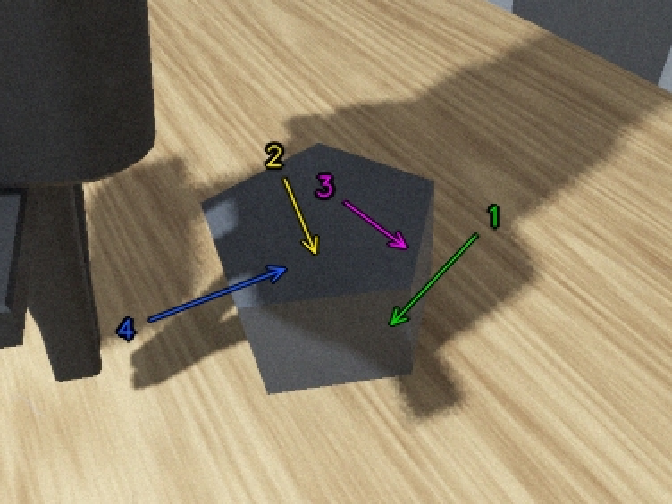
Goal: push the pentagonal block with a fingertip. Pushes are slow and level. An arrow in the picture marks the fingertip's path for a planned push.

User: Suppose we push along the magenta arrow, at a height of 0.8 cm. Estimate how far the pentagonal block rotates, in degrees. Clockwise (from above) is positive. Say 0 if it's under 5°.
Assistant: 12
